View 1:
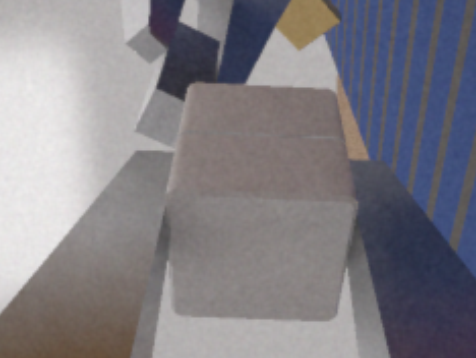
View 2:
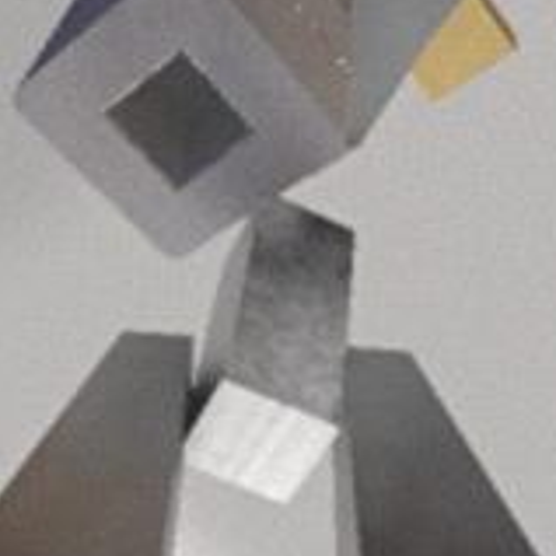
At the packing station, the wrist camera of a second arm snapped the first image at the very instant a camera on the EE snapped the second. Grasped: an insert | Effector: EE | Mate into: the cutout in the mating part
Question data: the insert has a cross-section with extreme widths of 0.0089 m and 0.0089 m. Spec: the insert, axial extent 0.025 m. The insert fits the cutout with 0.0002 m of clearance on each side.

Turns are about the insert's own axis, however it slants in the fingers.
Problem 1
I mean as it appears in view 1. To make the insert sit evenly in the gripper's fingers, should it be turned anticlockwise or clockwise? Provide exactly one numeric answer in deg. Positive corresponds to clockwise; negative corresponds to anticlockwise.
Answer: 20
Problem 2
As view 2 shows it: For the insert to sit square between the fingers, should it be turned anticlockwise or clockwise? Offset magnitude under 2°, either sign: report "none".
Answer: Anticlockwise
